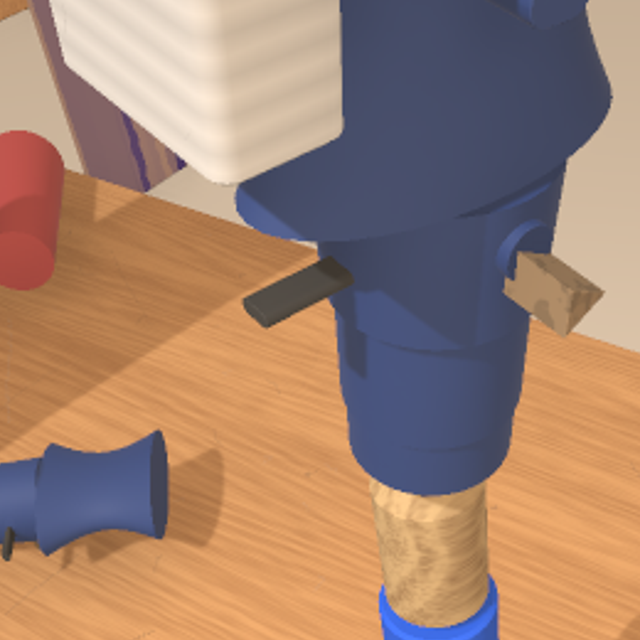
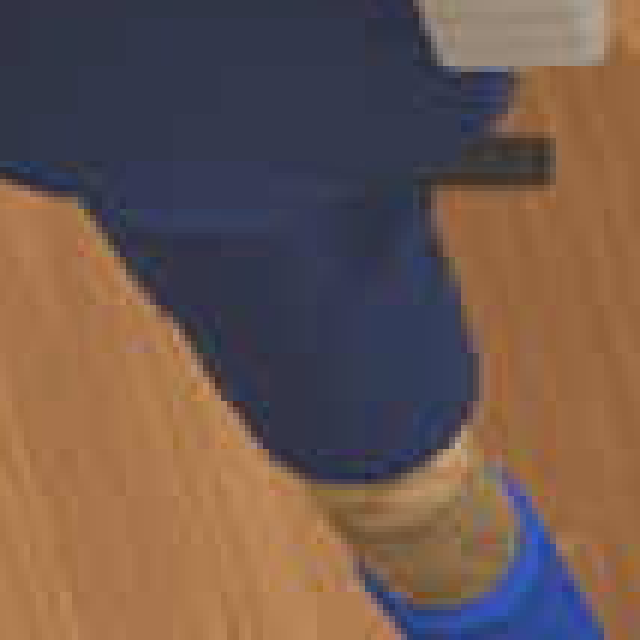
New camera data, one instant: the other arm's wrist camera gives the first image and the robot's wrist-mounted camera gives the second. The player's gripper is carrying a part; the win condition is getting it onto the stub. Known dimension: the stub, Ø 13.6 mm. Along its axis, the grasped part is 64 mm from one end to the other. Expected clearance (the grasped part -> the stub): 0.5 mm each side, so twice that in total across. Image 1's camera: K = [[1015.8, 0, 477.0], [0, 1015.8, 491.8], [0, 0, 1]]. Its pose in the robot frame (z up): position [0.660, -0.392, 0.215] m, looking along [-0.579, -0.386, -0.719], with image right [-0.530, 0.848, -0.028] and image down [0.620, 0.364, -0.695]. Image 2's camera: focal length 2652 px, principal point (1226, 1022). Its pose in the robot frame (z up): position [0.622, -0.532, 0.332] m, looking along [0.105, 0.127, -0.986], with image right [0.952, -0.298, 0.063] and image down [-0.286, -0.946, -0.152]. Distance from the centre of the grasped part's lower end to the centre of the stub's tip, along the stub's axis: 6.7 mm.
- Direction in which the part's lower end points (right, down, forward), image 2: [-0.06, 0.27, 0.96]
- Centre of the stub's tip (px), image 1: (426, 466)
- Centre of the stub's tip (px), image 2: (374, 437)

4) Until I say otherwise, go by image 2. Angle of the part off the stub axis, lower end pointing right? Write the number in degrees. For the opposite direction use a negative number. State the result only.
0

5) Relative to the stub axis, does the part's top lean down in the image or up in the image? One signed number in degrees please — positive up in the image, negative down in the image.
+7

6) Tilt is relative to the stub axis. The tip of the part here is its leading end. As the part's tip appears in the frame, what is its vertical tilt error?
Tip tilted down
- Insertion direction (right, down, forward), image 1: [0.03, 0.69, 0.72]
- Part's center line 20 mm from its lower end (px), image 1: (433, 292)
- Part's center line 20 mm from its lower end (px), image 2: (285, 229)
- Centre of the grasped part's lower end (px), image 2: (359, 380)
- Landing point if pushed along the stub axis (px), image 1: (433, 477)
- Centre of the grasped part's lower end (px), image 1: (430, 434)
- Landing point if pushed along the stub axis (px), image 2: (381, 413)

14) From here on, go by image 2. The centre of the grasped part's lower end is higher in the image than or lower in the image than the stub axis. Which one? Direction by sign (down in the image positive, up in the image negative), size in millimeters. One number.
-1.9
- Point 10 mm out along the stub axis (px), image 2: (340, 386)
